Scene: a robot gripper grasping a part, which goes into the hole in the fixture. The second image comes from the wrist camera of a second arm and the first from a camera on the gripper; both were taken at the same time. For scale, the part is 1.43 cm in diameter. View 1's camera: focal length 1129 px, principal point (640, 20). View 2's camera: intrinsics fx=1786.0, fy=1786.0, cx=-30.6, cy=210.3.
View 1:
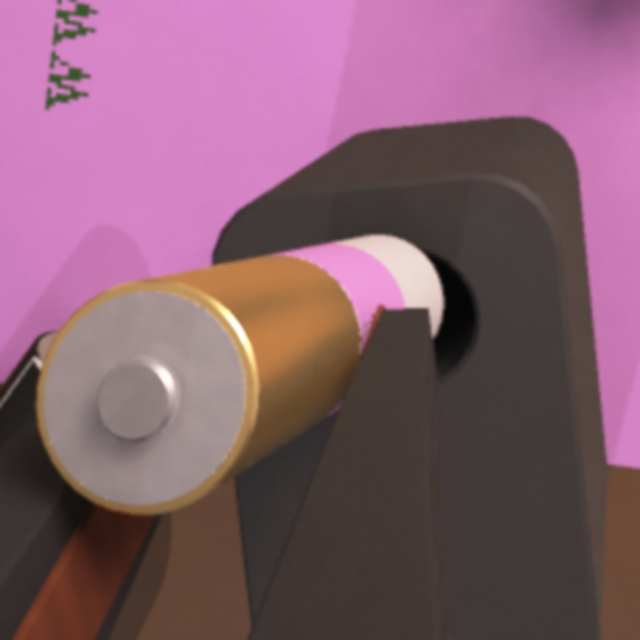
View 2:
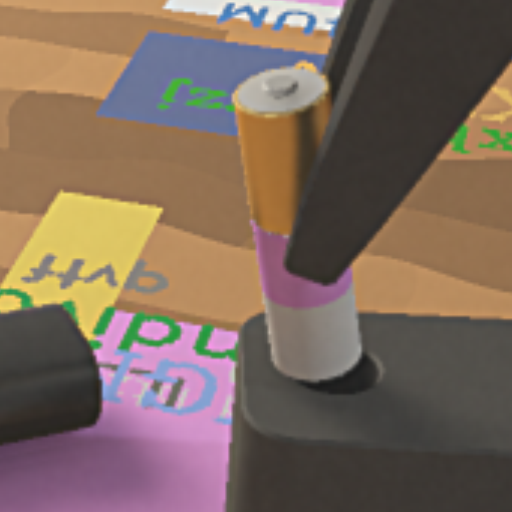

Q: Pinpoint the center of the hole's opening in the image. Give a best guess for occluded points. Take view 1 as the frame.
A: (406, 320)

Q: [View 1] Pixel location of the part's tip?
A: (376, 303)

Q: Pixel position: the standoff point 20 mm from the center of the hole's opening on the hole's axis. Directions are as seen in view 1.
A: (363, 390)

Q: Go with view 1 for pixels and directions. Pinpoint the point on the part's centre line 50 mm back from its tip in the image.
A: (143, 396)

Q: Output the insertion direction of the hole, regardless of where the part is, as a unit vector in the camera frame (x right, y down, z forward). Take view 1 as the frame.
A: [-0.01, -0.06, 1.00]

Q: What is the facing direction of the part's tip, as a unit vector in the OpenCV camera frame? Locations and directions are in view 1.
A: [0.06, 0.13, 0.99]

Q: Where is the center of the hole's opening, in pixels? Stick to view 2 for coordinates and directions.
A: (333, 366)

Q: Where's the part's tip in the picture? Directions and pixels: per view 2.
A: (316, 354)

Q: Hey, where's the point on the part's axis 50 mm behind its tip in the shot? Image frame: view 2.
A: (280, 89)

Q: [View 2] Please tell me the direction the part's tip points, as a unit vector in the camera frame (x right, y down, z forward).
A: [0.21, 0.83, 0.52]

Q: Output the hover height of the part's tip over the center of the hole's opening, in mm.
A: 3.5 mm

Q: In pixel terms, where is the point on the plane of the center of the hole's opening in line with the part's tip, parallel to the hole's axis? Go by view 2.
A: (314, 372)

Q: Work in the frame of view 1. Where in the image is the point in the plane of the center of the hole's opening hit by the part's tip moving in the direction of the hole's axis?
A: (384, 293)

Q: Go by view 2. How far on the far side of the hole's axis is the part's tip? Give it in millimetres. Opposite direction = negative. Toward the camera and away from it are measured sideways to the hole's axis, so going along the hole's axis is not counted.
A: -2.5

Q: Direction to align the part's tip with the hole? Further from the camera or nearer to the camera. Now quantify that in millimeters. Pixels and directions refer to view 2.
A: Further, 2.5 mm

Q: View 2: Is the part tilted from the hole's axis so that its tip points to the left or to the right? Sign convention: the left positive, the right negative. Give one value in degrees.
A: -11

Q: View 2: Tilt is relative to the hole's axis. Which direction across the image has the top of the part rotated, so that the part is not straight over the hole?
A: Left

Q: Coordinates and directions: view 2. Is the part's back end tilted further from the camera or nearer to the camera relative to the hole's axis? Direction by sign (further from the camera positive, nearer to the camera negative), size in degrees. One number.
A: -4

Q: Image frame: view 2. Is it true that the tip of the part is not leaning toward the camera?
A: Yes

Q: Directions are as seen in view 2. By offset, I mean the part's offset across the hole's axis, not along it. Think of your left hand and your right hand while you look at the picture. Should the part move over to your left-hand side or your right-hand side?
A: It should move over to the right-hand side.
